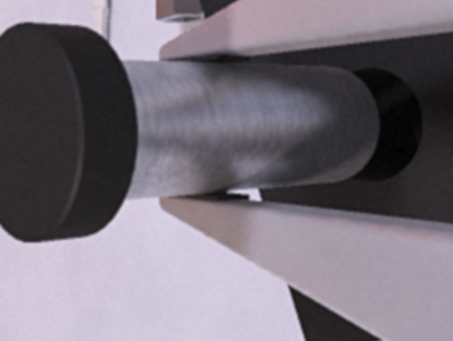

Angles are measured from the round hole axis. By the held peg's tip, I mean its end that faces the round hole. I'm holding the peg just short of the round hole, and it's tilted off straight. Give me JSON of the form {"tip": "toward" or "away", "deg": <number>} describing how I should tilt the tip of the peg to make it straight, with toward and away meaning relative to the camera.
{"tip": "toward", "deg": 2}

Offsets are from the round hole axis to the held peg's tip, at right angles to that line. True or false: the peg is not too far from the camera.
False

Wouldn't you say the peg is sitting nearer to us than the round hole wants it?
No

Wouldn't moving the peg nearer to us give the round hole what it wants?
Yes
